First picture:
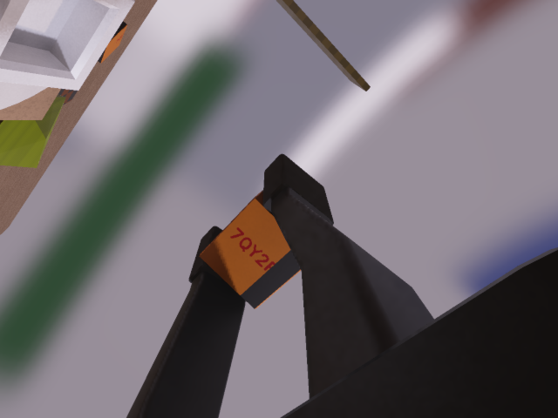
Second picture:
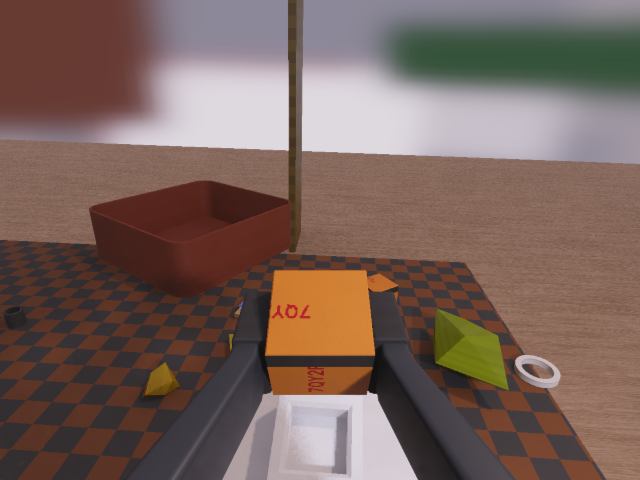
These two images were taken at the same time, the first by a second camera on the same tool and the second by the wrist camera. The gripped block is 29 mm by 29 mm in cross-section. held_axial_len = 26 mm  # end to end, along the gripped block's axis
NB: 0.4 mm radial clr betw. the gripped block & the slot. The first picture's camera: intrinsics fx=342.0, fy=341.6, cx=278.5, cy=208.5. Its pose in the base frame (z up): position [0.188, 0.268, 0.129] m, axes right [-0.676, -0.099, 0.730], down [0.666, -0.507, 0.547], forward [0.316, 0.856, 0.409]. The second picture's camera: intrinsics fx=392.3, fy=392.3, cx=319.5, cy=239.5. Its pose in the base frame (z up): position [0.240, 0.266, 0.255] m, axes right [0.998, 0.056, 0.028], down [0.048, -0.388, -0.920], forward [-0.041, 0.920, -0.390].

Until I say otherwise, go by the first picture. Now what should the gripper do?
Turn the gripped block 4° clockwise, as seen from its back end. Move the gripped block 1.4 mm up in the image. Then guide it straight in.
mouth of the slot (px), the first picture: (62, 35)
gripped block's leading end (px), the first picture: (240, 213)
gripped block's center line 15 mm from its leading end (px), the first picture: (270, 243)
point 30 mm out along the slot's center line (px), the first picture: (126, 97)
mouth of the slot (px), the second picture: (317, 436)
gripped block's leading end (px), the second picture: (320, 352)
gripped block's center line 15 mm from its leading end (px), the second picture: (320, 328)
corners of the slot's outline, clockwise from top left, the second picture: (291, 404), (348, 408), (346, 473), (283, 468)
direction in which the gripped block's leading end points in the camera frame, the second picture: [0.00, 0.70, 0.72]
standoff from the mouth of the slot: 86.6 mm
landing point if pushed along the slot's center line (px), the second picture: (319, 438)
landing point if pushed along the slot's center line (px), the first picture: (59, 38)

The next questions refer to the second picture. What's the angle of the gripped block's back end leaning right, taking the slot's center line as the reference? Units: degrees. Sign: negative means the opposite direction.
0
